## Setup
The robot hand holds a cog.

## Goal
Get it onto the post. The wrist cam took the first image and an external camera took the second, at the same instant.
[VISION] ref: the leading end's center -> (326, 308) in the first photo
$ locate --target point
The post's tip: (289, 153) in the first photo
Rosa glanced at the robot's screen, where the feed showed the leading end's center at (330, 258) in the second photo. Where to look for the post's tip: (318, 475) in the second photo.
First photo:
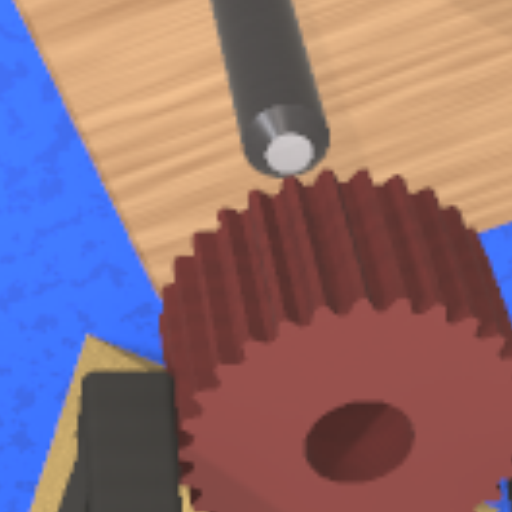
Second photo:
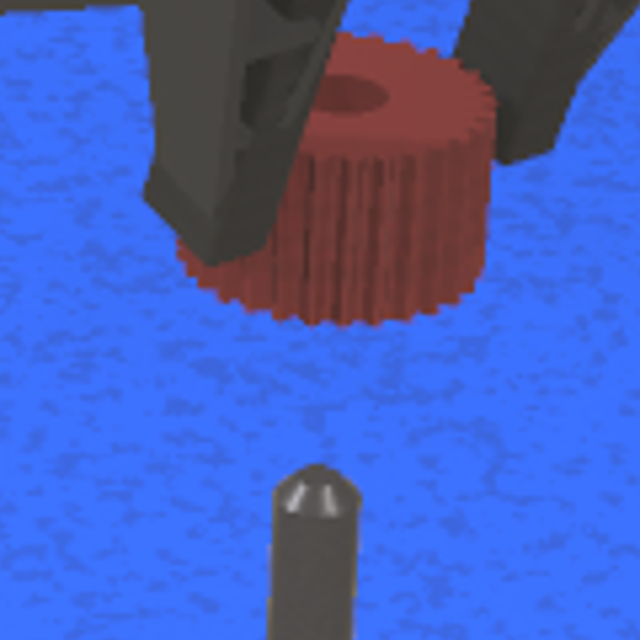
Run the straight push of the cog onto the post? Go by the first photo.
Yes. It's lined up and straight, so guide it straight on.
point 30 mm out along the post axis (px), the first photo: (348, 402)
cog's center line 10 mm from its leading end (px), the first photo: (349, 400)
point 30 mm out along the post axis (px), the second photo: (337, 141)
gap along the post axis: 1.98 cm
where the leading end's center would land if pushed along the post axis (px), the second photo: (318, 475)
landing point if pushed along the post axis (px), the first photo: (289, 153)
